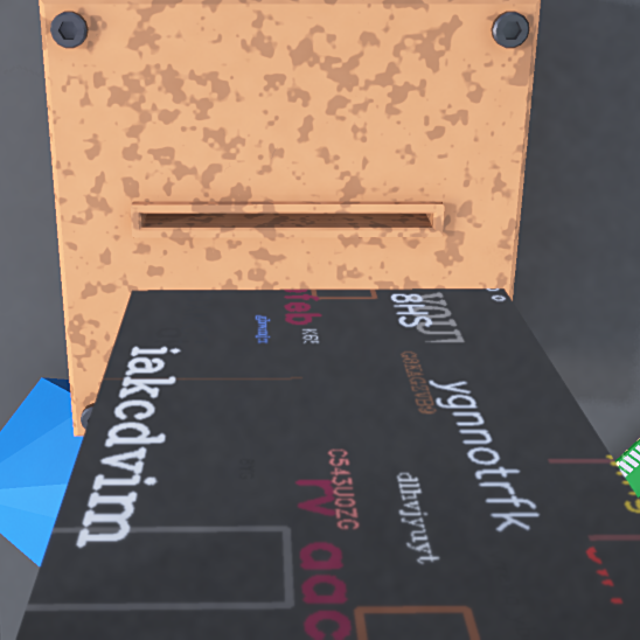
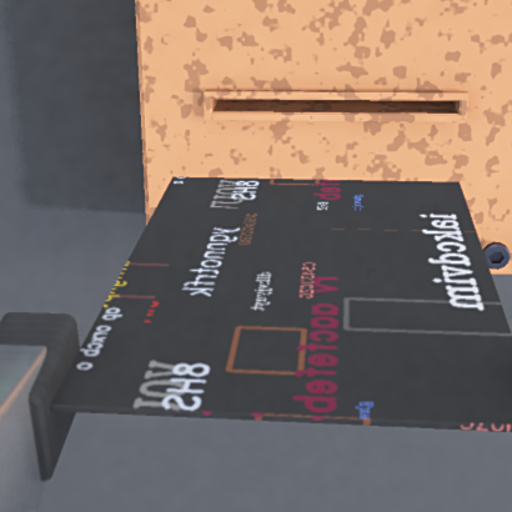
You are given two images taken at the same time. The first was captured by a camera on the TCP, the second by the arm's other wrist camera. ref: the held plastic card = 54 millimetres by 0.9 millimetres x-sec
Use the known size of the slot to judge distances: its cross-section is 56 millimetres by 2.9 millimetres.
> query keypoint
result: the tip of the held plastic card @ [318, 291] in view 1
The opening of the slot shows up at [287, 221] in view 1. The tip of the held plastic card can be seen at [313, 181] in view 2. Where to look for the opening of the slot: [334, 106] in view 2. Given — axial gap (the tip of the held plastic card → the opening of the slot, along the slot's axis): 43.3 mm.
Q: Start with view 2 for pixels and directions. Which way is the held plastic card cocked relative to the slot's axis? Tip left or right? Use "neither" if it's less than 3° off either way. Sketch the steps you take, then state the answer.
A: Tip at [313, 181]
50 mm back along its center line: [303, 287]
If it were straight, that would be at [306, 286]
The difference has a component of 3.5 px left
At about 7.02 px/mm, that's 3.5 / 7.02 = 0.5 mm
Its rear end leans asin(0.5 / 50) = 1° that way, so its tip points right
Final answer: neither
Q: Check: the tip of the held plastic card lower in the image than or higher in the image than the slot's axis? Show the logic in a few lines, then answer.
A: Tip at [313, 181], slot at [334, 106]
Gap along the axis ≈ 43.3 mm
Pushed straight in, it lands at [317, 124]
Its miss has a component of 18.1 px down in the image
Scale that way ≈ 4.31 px/mm
Offset = 18.1 / 4.31 = 4.2 mm
Final answer: Lower
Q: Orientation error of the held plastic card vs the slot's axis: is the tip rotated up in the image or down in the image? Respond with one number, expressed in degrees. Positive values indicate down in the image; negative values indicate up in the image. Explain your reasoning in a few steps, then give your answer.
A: Tip at [313, 181]
50 mm back along its center line: [303, 287]
If it were straight, that would be at [306, 286]
The difference has a component of 1.0 px down in the image
At about 6.41 px/mm, that's 1.0 / 6.41 = 0.2 mm
Its rear end leans asin(0.2 / 50) = 0° that way
Final answer: 0
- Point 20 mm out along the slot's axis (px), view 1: [289, 259]
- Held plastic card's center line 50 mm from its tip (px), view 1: [350, 502]
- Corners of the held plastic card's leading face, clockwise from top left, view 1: [141, 289], [494, 287], [493, 293], [142, 295]
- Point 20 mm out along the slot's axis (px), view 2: [334, 128]
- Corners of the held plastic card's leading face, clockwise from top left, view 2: [180, 176], [451, 181], [451, 186], [180, 181]
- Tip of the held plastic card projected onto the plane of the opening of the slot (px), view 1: [306, 200]
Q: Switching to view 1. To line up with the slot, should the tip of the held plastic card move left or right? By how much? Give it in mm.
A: Left, 4.1 mm
